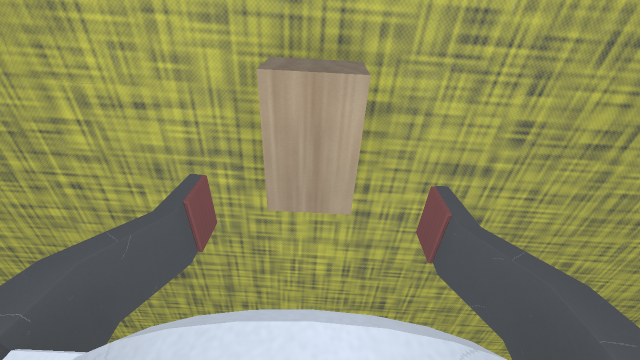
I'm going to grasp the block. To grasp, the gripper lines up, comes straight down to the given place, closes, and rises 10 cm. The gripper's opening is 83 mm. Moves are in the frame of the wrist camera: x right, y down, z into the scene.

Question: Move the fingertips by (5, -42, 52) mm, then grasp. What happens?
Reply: It's held firmly, and lifts cleanly.
